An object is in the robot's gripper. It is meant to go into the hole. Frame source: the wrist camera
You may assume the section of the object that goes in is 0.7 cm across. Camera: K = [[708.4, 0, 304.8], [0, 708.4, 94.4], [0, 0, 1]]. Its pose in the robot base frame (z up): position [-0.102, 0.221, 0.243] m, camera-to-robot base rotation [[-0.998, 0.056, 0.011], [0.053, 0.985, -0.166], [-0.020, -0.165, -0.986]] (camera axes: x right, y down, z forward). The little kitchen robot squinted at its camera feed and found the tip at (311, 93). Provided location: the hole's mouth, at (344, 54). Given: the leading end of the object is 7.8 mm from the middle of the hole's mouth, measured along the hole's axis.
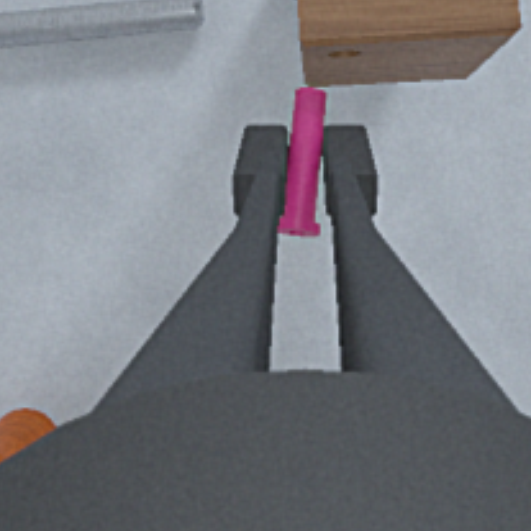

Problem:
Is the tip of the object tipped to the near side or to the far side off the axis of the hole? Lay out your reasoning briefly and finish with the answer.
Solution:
If it were straight, the object would be seen about 80° from end-on
It's seen about 70° from end-on
Its tail end leans 80 - 70 = 10° to the near side, so its tip points to the far side
So: far side
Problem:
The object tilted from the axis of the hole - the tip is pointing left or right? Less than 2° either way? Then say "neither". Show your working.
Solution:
Tip at (311, 93)
30 mm back along its center line: (297, 231)
If it were straight, that would be at (318, 233)
The difference has a component of 20.6 px left
At about 4.85 px/mm, that's 20.6 / 4.85 = 4.2 mm
Its tail end leans asin(4.2 / 30) = 8° that way, so its tip points right
So: right
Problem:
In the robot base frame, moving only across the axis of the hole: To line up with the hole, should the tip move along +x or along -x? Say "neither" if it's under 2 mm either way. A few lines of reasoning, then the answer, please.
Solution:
Move right ≈ 7.7 mm, along [-1.00, 0.00, 0.02]
Move to the far side ≈ -1.2 mm, along [-0.02, 0.00, -1.00]
x: 7.7 × -1.0 + -1.2 × -0.02 = -7.7 mm
So: -x
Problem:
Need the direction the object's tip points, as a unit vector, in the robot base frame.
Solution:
[-0.15, -0.97, -0.18]
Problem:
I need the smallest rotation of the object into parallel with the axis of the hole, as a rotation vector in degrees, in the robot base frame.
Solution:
[-10, 0, 8]
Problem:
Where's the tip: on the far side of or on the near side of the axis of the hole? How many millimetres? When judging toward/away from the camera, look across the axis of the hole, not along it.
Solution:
Can't tell exactly from this view: probably between 4.0 mm to the near side and 7.0 mm to the far side. I'd look again from closer, or from another side.
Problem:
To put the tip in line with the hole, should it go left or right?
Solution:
right
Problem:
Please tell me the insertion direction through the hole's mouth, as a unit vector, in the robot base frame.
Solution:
[0.00, -1.00, 0.00]
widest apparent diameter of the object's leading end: 32 px
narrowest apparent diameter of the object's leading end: 11 px
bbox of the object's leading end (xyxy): [295, 87, 326, 98]
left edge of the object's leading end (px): (295, 91)
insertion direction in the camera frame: [-0.05, -0.98, 0.17]
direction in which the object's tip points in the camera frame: [0.10, -0.94, 0.34]
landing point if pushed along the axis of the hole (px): (309, 57)
